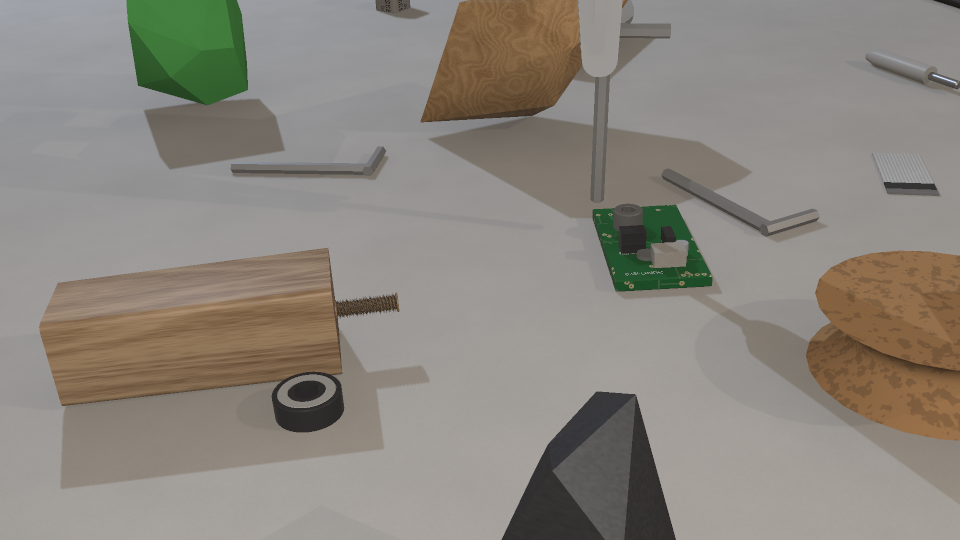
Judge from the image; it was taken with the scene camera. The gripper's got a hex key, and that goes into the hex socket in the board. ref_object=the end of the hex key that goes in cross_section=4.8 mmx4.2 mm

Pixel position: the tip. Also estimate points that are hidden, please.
(597, 200)
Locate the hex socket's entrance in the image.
(628, 209)
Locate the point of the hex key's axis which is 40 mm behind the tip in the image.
(602, 90)
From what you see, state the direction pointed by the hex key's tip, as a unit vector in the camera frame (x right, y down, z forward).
[0.01, 0.89, 0.46]
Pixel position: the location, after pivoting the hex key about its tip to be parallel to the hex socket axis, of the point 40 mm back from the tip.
(598, 90)
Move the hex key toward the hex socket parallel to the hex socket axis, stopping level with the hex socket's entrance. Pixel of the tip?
(596, 206)
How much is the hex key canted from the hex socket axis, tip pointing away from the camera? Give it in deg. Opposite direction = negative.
-1
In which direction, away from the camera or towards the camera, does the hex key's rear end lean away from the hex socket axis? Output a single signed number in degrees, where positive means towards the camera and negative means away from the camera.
-1
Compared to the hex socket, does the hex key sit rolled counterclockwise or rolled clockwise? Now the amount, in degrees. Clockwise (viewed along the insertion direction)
Unclear from this view: probably between 34 deg clockwise and 0 deg. I'd look again from closer, or from another side.
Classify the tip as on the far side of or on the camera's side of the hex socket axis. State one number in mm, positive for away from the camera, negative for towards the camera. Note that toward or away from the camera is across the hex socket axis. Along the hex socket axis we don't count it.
2.4
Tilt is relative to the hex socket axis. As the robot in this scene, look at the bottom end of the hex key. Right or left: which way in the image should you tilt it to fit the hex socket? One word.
right
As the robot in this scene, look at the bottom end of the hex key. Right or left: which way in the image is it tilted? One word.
left
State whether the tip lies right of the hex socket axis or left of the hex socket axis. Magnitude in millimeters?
left, 10.9 mm
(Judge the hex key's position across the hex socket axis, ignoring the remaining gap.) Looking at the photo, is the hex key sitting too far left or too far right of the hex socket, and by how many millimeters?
Too far left, 10.9 mm
